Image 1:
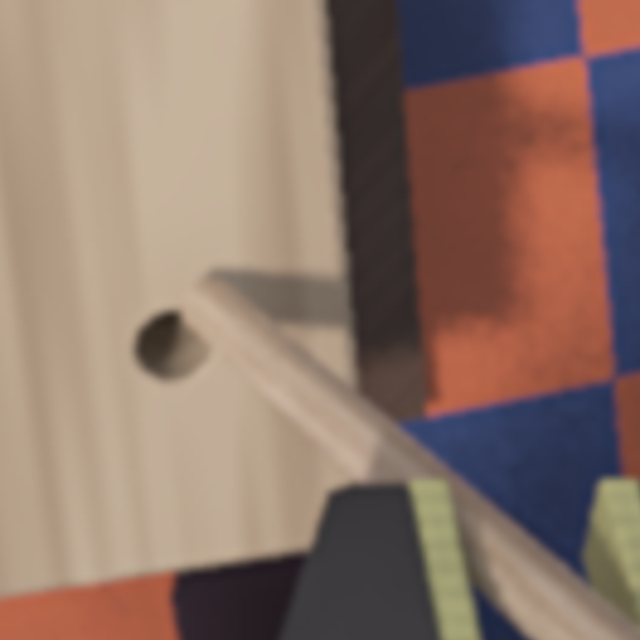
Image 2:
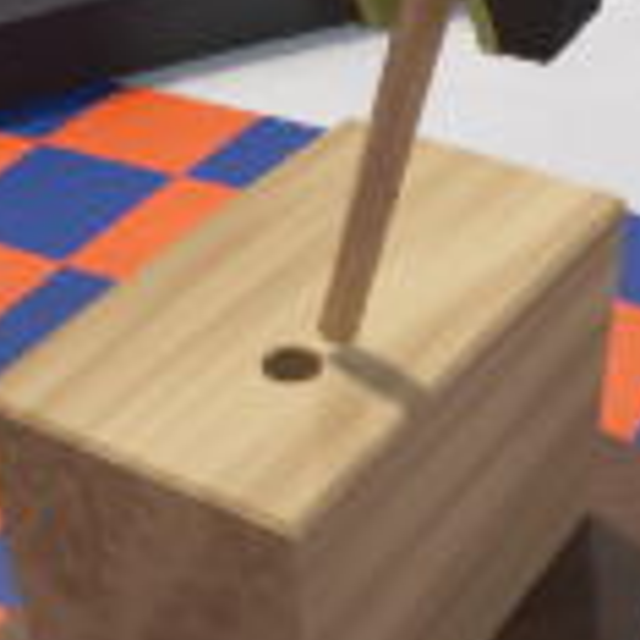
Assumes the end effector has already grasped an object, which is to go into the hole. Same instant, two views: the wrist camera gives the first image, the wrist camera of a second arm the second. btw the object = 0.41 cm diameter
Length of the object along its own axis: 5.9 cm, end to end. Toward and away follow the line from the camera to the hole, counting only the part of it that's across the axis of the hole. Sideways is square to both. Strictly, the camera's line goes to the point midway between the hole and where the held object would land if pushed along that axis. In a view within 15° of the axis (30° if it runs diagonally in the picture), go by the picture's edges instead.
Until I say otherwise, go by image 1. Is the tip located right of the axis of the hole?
Yes

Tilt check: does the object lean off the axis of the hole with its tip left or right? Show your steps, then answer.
Tip at [207, 304]
30 mm back along its center line: [424, 493]
If it were straight, that would be at [295, 509]
The difference has a component of 126.8 px right
At about 16.86 px/mm, that's 126.8 / 16.86 = 7.5 mm
Its rear end leans asin(7.5 / 30) = 14° that way, so its tip points left
Final answer: Left

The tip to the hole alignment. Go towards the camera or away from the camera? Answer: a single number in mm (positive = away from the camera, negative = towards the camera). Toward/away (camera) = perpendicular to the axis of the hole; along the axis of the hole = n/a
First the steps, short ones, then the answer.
Image 1: tip at [207, 304], hole at [174, 347]
Image 2: tip at [337, 329], hole at [292, 363]
Let g be the gap along the axis, d the offset away from image 1's camera, and s the offset to the right in image 1
s ≈ 3.4 mm
In image 1 it looks -2.0 mm out along the axis: 0.45 g + 0.89 d - 0.02 s = -2.0
In image 2 it looks 3.0 mm out along the axis: 0.81 g - 0.55 d - 0.22 s = 3.0
Solving: g = 2.3 mm, d = -3.4 mm
Final answer: 3.4
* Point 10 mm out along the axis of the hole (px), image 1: [197, 408]
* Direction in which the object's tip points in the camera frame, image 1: [-0.35, -0.28, 0.89]
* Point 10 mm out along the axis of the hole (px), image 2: [287, 274]
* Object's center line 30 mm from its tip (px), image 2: [407, 71]
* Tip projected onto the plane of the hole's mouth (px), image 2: [338, 349]
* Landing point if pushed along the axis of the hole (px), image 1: [201, 291]

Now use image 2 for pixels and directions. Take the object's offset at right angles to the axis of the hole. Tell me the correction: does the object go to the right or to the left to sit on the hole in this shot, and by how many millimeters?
To the left, 4.4 millimeters
